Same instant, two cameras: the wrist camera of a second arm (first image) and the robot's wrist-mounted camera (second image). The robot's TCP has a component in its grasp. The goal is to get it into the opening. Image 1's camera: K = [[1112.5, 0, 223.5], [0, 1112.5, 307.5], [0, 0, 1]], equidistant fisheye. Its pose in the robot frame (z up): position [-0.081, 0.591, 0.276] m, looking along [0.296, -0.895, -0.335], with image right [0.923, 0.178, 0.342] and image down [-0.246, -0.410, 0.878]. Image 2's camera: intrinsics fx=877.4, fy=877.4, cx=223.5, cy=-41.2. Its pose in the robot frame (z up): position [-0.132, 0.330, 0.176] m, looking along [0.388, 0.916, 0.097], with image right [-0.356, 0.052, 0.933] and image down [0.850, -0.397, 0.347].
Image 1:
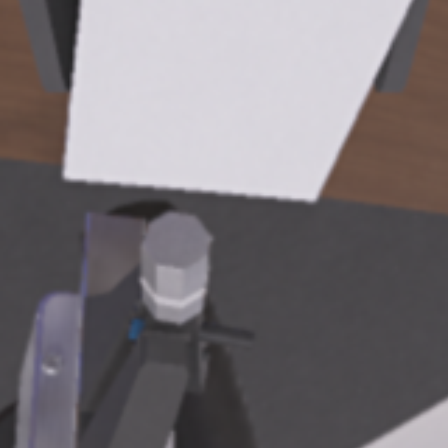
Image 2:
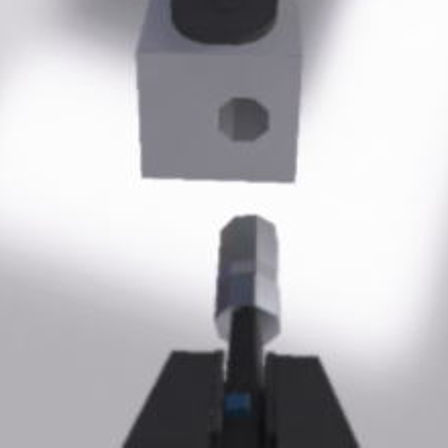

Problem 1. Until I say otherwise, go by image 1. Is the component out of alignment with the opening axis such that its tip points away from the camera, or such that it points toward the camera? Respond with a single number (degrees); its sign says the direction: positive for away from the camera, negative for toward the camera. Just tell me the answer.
-1

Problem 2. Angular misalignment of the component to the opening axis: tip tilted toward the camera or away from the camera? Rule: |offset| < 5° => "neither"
neither
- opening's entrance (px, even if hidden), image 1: [190, 112]
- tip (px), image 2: [249, 233]
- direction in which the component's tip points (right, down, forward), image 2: [0.04, -0.51, 0.86]
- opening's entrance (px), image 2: [243, 120]

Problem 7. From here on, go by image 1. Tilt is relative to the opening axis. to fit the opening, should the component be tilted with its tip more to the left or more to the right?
right

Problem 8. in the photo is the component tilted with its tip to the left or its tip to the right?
left
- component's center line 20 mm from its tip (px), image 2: [247, 337]
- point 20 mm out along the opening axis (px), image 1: [169, 193]

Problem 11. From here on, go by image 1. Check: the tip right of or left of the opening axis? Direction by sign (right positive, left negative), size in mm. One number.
2.7
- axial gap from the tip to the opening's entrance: 30.0 mm
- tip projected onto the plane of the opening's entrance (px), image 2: [251, 130]
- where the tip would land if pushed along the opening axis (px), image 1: [209, 125]
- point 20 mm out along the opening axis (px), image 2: [240, 183]
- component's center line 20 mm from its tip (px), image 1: [174, 299]
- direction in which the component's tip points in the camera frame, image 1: [0.06, -0.43, -0.90]
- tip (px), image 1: [176, 240]
